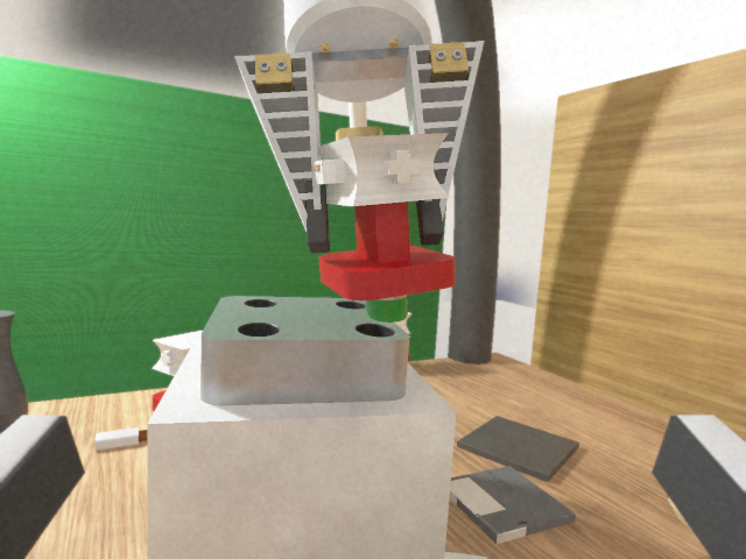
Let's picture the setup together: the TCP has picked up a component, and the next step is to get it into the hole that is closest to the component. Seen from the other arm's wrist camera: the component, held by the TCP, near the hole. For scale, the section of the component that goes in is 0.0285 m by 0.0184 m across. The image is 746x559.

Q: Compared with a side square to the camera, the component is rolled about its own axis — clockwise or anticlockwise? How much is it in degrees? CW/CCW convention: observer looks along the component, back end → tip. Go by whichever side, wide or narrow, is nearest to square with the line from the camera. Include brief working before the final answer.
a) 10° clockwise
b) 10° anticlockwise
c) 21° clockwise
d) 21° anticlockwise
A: Across its tip, its midline runs from [369, 317] to [402, 311]
Square to the camera, that would run from [368, 315] to [404, 313]
So it's rolled about 21° anticlockwise
Final answer: d
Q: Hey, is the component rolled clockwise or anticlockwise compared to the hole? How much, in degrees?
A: Anticlockwise, 8°
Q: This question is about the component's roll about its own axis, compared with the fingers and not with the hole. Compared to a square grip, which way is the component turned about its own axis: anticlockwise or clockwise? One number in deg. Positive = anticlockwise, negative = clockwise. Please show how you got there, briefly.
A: Across its tip, its midline runs from [369, 317] to [402, 311]
Square in the fingers, that would run from [368, 315] to [404, 313]
So it's rolled about 18° anticlockwise
Final answer: 18
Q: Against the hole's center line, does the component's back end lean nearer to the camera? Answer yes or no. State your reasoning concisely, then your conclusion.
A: If it were straight, the component would be seen about 79° from end-on
It's seen about 73° from end-on
Its back end leans 79 - 73 = 6° nearer to the camera, so its tip points further from the camera
Final answer: Yes
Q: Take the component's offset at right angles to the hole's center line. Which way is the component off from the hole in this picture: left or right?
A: right
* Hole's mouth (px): [374, 329]
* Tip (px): [386, 314]
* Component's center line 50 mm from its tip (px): [380, 209]
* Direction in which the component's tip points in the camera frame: [0.07, 0.98, 0.21]
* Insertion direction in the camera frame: [-0.06, 0.99, 0.12]
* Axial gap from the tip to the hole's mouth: 12.4 mm
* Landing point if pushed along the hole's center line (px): [384, 339]
